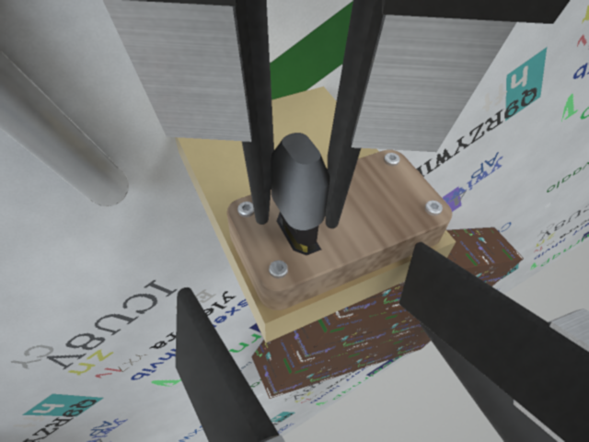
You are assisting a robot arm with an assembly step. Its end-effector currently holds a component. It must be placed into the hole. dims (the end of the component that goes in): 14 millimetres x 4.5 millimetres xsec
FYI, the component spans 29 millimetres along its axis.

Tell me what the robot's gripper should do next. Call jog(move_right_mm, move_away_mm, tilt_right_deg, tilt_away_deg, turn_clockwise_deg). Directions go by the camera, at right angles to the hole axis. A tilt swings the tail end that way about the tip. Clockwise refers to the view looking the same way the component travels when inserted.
jog(0.0, 0.1, 0, 0, 2)
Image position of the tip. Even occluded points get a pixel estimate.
x=296, y=227
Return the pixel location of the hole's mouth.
x=296, y=231
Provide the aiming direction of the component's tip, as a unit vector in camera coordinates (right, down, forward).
[-0.03, 0.62, 0.79]
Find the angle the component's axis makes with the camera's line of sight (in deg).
37
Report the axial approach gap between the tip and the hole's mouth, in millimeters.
2
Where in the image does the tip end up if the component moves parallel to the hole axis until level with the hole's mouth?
x=296, y=231
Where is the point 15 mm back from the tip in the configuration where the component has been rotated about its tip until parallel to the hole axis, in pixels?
x=298, y=190
